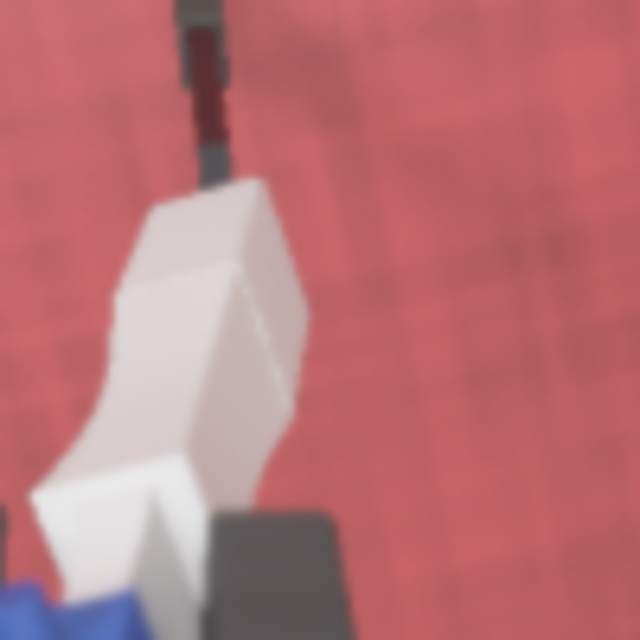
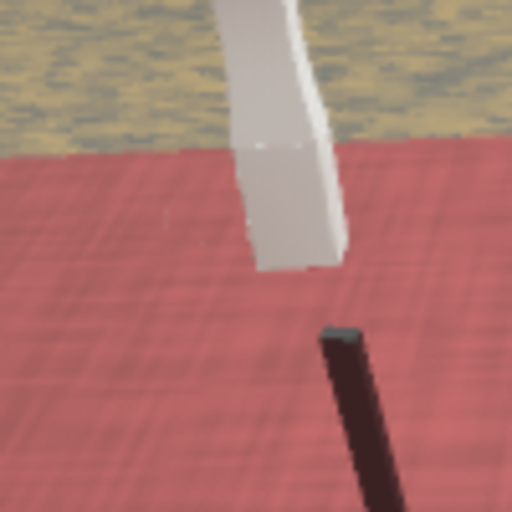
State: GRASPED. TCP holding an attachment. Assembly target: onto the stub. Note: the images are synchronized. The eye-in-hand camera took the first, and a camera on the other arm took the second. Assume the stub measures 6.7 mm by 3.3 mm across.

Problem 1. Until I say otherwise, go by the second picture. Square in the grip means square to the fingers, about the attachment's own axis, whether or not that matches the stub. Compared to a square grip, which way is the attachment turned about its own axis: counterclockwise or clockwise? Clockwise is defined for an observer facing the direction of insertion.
counterclockwise

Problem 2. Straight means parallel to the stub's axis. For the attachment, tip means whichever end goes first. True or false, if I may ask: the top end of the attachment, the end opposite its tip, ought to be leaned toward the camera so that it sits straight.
True

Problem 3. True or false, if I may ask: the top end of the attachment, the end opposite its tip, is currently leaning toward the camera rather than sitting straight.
False

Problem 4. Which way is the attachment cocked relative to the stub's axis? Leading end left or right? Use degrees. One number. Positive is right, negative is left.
-4

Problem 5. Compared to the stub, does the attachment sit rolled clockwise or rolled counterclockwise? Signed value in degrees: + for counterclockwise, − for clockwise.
13

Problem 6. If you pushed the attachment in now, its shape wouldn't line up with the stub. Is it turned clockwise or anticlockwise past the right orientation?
It's turned anticlockwise past it.

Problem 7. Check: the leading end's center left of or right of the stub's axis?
left
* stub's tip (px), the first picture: (216, 179)
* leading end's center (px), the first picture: (230, 263)
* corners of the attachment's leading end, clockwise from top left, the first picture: (148, 208), (262, 174), (311, 318), (199, 349)
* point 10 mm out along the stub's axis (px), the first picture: (220, 212)
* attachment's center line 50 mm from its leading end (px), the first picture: (155, 523)
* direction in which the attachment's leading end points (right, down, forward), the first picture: [0.17, -0.19, 0.97]
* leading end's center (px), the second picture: (303, 255)
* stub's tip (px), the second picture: (339, 332)
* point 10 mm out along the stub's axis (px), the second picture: (327, 286)
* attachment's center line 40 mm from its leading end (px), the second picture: (259, 22)
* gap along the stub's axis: 16.6 mm
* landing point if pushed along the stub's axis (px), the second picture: (324, 333)
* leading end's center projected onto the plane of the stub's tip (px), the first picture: (223, 204)

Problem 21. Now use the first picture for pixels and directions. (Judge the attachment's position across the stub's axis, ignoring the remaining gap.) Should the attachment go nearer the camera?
Yes

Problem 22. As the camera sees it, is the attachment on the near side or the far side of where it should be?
the far side
